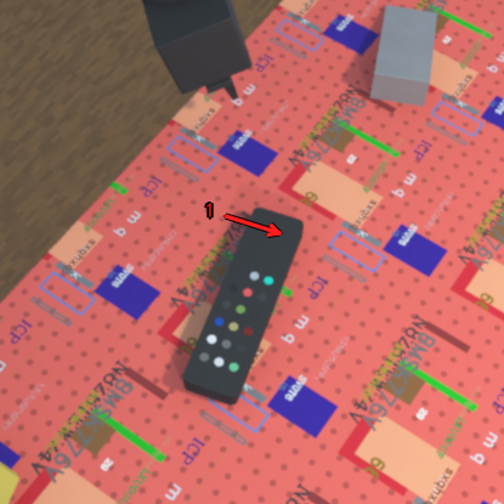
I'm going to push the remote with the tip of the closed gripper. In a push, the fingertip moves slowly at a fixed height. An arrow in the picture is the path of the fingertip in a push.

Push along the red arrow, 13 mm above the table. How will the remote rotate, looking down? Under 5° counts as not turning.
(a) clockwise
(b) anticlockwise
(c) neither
a
